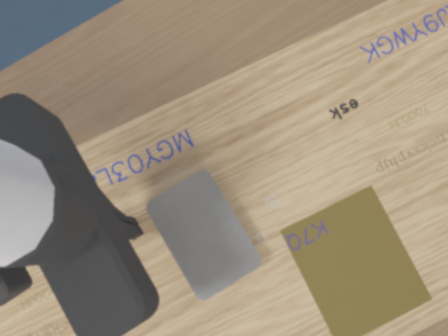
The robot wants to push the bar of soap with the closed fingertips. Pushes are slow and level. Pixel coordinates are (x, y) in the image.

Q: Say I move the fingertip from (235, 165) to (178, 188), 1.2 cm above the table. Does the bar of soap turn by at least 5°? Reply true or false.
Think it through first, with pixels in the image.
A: In the image, it goes mostly left.
The center of mass is at (205, 234).
The push's line passes above the center of mass.
Pushing left, above the center of mass, turns it counterclockwise.
Answer: true
